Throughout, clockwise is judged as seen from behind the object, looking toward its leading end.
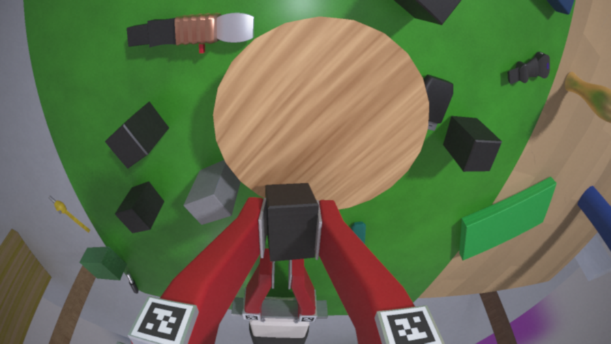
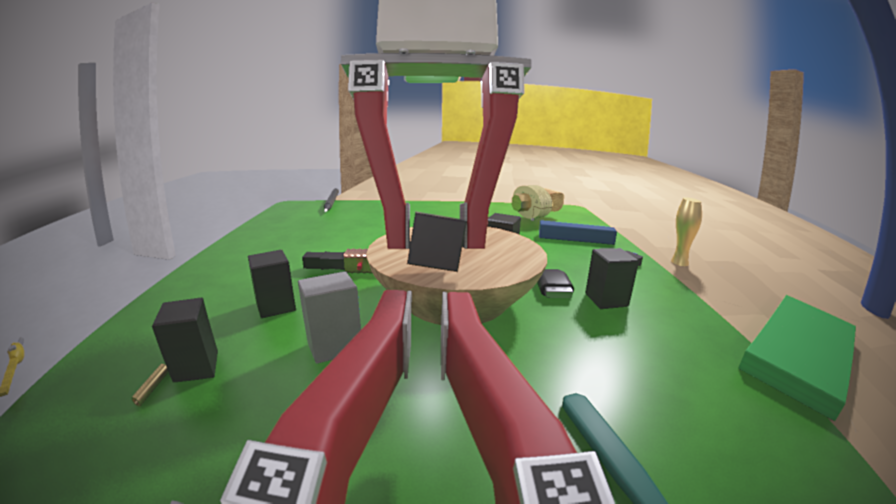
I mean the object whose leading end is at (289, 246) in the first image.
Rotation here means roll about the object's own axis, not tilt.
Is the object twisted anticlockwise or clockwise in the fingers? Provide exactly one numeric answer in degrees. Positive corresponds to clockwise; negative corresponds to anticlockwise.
-10

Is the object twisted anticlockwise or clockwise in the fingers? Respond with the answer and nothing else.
anticlockwise

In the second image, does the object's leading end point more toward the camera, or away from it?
toward
